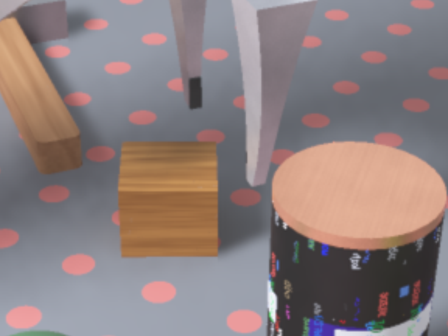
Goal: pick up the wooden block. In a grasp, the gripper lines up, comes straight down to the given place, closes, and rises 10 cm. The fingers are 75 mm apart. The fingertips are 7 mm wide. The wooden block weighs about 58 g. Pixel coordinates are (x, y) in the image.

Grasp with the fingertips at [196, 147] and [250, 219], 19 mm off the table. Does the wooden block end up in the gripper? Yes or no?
No
